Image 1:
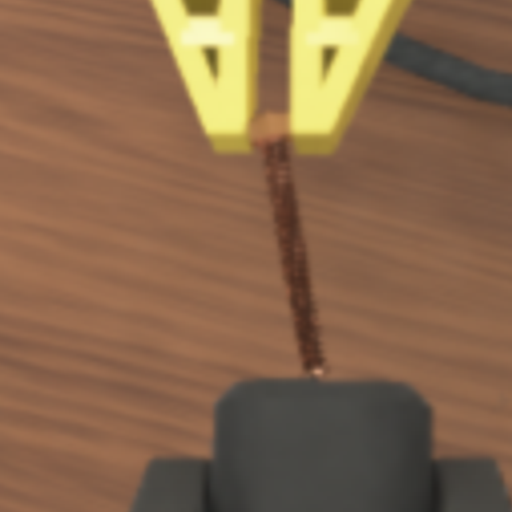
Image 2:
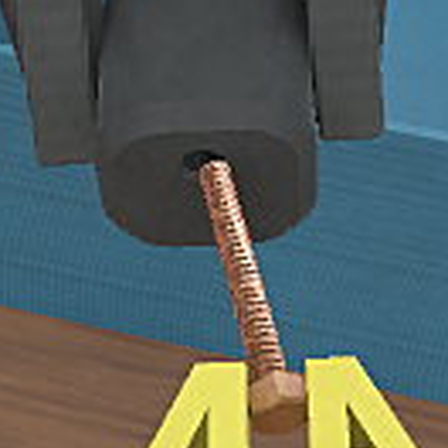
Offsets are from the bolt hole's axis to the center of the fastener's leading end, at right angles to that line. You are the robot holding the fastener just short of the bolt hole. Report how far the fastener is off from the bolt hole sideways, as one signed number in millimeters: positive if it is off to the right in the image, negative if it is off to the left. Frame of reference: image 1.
-1.2 mm

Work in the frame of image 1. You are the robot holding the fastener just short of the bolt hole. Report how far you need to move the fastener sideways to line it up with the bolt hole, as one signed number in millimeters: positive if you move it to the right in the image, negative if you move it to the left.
+1.2 mm

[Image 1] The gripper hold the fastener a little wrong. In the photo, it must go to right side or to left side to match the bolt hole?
Right side

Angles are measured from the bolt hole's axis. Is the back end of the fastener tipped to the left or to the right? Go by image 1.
left

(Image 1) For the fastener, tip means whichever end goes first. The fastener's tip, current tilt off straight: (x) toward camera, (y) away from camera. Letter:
y
